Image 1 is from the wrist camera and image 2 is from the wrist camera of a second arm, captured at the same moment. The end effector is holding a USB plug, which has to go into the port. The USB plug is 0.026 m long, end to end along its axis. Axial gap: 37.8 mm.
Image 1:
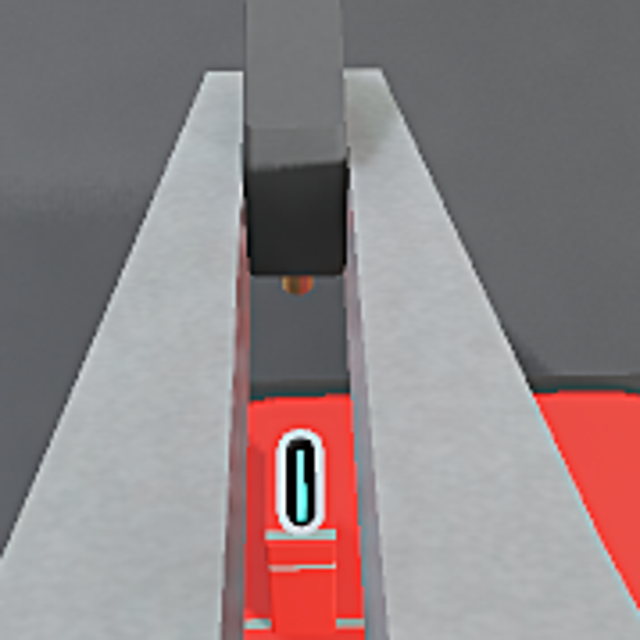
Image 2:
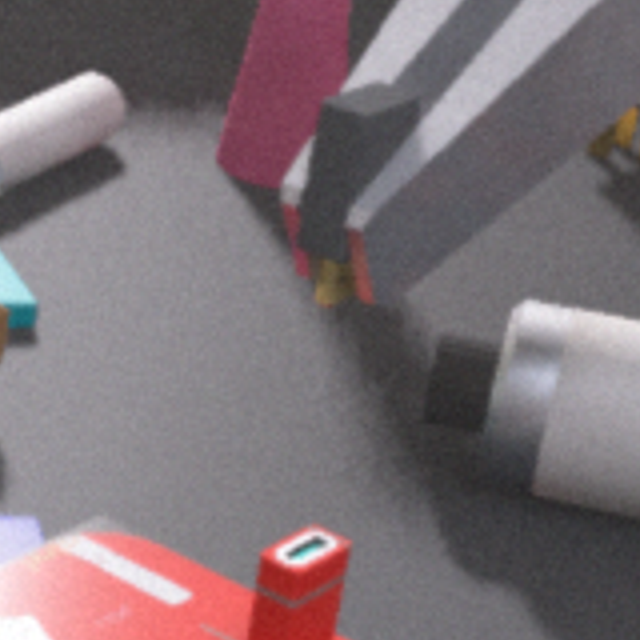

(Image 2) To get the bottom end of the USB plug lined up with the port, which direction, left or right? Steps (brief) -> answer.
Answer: Tip at (338, 296), port at (306, 548)
Gap along the axis ≈ 37.8 mm
Pushed straight in, it lands at (293, 555)
Its miss has a component of 11.2 px left
Scale that way ≈ 7.77 px/mm
Offset = 11.2 / 7.77 = 1.4 mm
Answer: Right

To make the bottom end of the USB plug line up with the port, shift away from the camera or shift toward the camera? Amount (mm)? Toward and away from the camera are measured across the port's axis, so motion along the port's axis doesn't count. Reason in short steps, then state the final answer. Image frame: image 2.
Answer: Image 2: tip at (338, 296), port at (306, 548)
Image 1: tip at (296, 248), port at (300, 481)
Let g be the gap along the axis, d the offset away from image 2's camera, and s the offset to the right in image 2
s ≈ -1.4 mm
In image 2 it looks 31.8 mm out along the axis: 0.87 g + 0.49 d = 31.8
In image 1 it looks 17.2 mm out along the axis: 0.39 g - 0.8 d - 0.46 s = 17.2
Solving: g = 37.8 mm, d = -2.3 mm
Answer: 2.3 mm away

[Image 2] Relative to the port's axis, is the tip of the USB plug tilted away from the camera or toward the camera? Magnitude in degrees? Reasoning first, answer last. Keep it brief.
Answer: Tip at (338, 296)
20 mm back along its center line: (363, 146)
If it were straight, that would be at (363, 146)
The difference has a component of 0.0 px toward the camera
At about 2.81 px/mm, that's 0.0 / 2.81 = 0.0 mm
Its tail end leans asin(0.0 / 20) = 0° that way
Answer: 0°

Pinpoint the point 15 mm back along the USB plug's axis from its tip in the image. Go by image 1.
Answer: (294, 142)

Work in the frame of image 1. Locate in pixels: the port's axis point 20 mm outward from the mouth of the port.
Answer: (298, 384)

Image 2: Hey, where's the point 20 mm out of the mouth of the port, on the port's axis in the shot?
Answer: (329, 415)

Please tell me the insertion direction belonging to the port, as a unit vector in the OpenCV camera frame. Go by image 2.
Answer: [-0.04, 0.89, 0.45]

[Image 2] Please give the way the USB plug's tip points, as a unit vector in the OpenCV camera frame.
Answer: [-0.04, 0.89, 0.45]

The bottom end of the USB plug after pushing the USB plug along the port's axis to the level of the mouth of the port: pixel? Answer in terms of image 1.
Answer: (300, 452)

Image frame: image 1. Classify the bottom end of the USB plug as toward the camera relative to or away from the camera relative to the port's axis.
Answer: Away

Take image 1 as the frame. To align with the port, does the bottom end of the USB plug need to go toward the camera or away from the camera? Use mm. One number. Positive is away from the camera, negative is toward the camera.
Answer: -2.7
